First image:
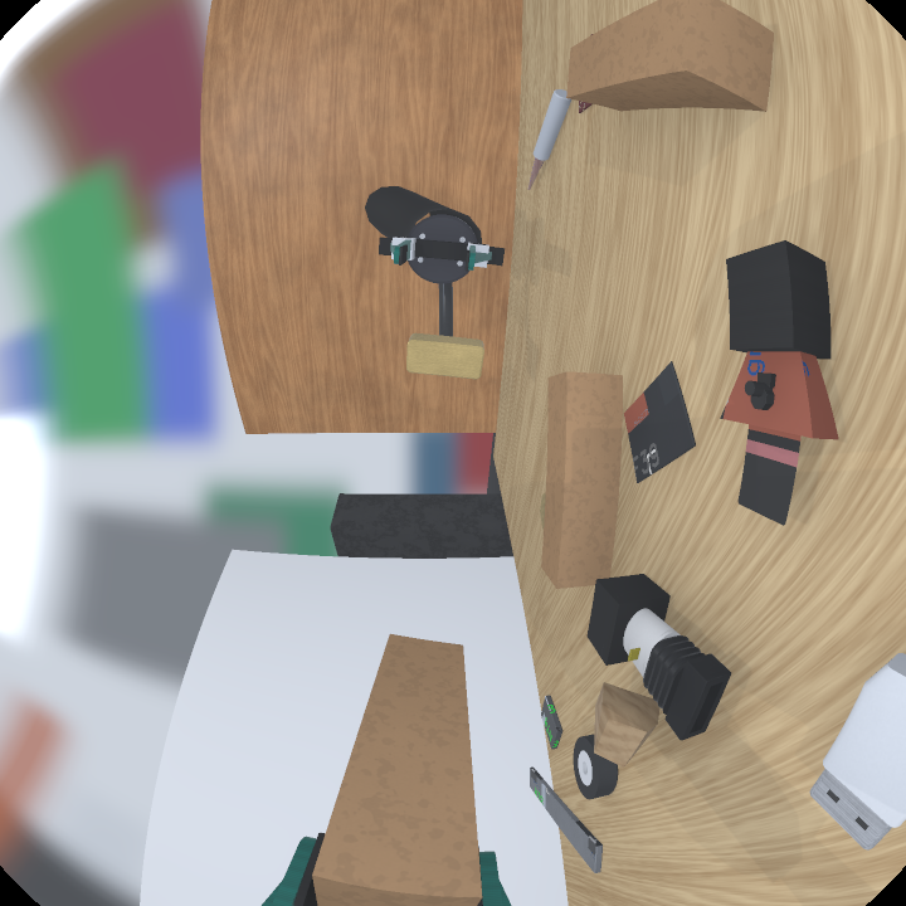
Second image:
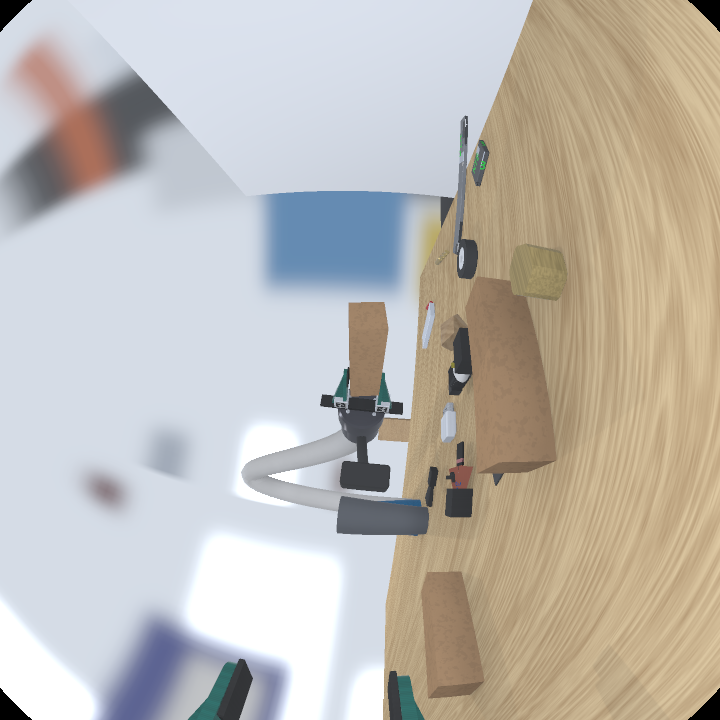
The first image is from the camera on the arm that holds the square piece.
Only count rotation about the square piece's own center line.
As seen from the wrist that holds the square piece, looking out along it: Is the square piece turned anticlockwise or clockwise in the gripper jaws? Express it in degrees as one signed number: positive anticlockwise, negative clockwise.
-9.1
